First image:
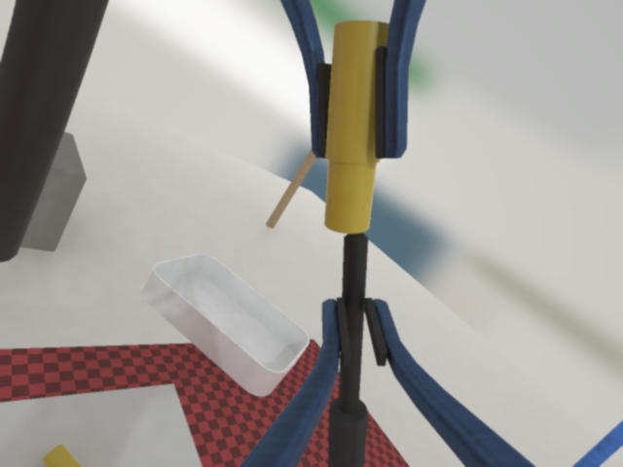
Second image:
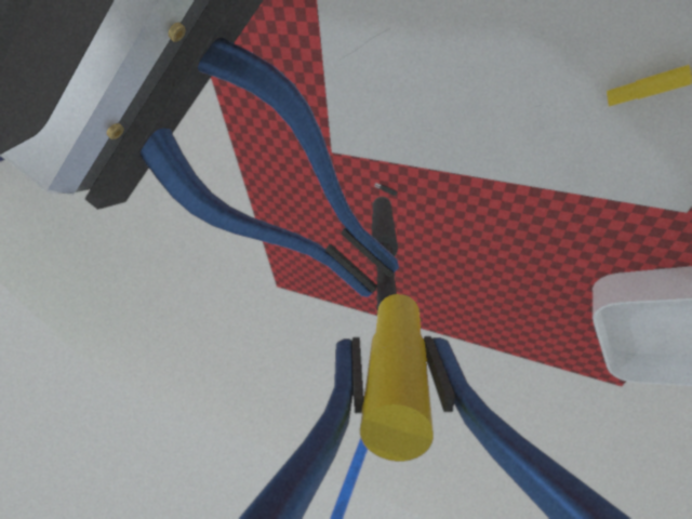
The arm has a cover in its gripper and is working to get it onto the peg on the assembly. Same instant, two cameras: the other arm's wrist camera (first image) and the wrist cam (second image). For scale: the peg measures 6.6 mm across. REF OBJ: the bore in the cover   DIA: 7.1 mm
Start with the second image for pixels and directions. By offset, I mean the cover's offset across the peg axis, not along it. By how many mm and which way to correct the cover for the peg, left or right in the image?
3 mm left
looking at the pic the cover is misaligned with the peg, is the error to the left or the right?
to the right
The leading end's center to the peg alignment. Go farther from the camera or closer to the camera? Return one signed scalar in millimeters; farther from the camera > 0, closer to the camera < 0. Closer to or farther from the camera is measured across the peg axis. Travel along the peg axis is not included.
0
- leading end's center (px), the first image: (346, 226)
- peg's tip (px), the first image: (356, 234)
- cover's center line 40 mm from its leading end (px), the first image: (361, 61)
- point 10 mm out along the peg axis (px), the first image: (357, 197)
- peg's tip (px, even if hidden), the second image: (387, 311)
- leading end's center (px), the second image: (398, 312)
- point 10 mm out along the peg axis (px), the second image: (388, 327)
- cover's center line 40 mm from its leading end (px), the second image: (396, 408)
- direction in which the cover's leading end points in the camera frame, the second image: [0.13, -0.36, 0.92]
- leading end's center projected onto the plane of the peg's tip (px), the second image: (398, 309)
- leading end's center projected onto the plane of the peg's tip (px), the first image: (346, 231)
